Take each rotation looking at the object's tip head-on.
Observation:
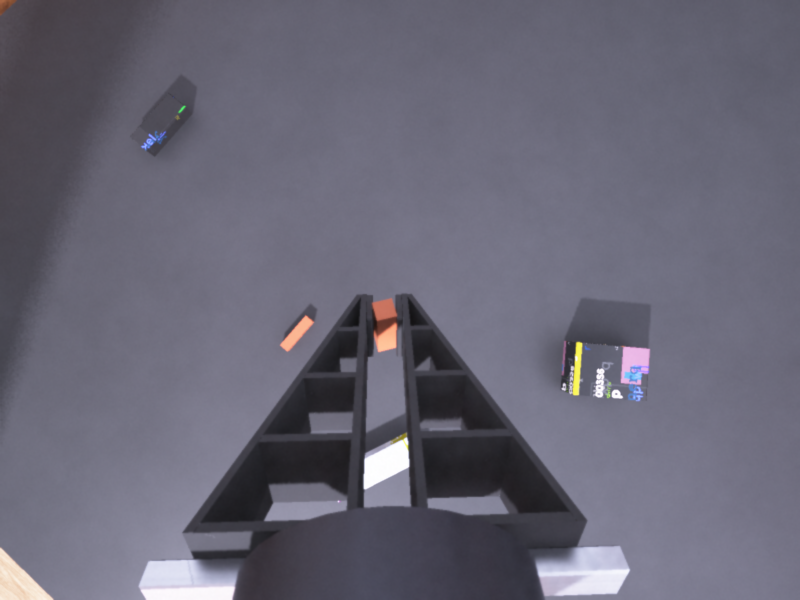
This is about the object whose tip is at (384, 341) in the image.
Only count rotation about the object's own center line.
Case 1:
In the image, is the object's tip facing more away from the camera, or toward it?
Away

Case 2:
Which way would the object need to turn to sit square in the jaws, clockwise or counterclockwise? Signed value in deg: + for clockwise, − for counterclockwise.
-14
